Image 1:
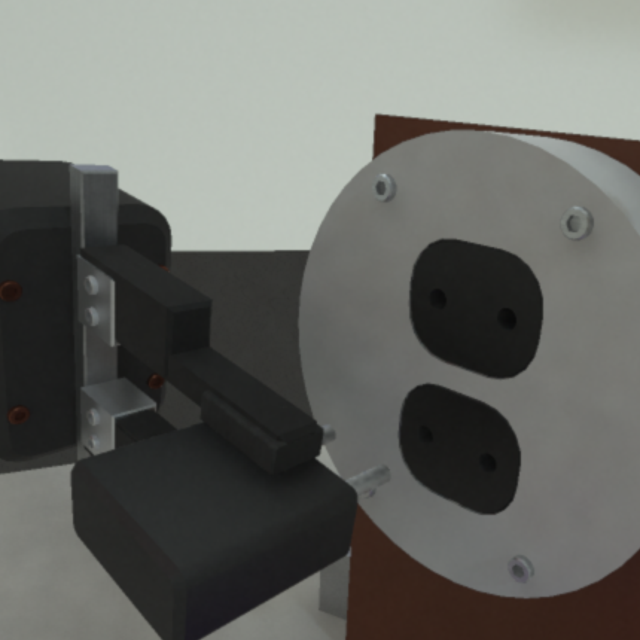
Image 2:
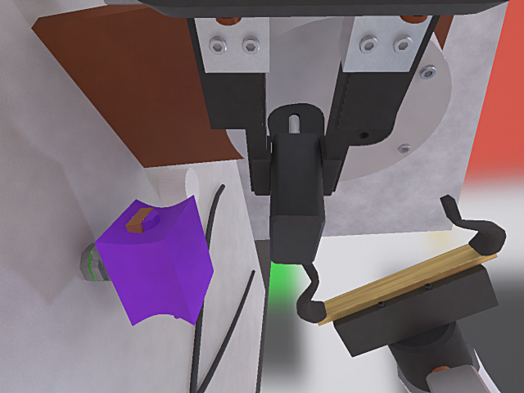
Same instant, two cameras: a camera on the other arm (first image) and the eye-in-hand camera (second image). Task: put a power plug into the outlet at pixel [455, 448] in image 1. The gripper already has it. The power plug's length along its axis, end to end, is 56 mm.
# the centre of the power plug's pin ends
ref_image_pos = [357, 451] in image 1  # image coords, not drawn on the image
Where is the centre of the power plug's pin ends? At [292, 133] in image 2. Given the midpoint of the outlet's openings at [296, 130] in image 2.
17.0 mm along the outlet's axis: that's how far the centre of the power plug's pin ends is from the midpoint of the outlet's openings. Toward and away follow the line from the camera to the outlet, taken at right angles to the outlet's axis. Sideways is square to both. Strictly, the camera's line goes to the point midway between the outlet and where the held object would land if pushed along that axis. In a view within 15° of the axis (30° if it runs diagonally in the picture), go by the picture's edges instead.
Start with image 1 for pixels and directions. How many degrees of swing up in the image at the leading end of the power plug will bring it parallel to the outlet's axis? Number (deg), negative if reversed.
1
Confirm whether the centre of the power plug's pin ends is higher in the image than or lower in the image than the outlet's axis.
higher
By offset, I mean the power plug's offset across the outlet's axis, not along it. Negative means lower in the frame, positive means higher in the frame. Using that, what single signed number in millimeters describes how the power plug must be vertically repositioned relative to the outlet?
-9.5 mm
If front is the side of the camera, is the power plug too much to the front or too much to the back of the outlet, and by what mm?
Too much to the back, 12.9 mm.
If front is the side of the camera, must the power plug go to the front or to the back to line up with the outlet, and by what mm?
To the front, 12.9 mm.
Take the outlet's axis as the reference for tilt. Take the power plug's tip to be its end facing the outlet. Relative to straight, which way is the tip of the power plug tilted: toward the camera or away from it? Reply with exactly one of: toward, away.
toward
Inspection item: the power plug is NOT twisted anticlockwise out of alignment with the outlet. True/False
True
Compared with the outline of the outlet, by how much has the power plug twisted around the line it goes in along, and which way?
Clockwise, 8°.
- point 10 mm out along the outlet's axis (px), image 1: [429, 462]
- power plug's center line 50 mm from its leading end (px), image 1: [151, 540]
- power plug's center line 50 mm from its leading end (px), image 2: [294, 231]
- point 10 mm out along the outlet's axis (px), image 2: [297, 144]
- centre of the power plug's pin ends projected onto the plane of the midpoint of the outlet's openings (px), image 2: [291, 107]
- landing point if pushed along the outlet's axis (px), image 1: [405, 430]
